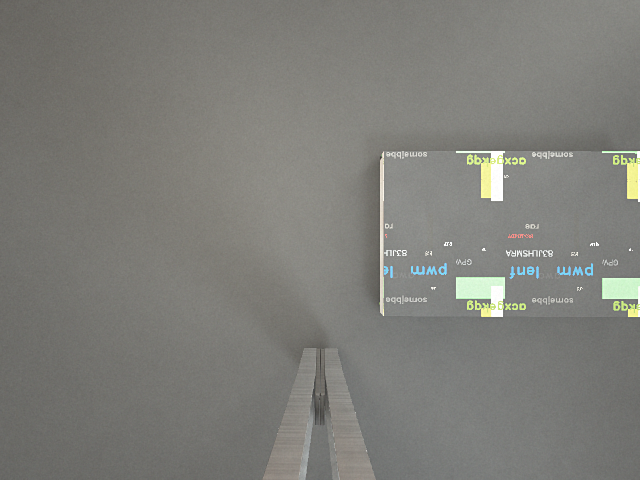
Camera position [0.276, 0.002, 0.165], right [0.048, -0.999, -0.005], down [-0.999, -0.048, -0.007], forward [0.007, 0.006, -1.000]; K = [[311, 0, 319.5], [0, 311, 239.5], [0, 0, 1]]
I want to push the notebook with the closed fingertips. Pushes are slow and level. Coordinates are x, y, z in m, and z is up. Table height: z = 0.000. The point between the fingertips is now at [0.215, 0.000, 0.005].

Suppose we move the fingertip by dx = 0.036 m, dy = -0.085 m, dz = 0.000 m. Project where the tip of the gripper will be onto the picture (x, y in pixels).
[488, 298]

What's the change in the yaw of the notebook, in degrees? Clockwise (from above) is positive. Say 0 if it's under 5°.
0

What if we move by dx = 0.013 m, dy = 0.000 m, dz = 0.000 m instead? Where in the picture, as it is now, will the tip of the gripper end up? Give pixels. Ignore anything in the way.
[321, 335]

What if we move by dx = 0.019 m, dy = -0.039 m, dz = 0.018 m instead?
[408, 340]

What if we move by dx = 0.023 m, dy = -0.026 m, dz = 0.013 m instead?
[378, 326]
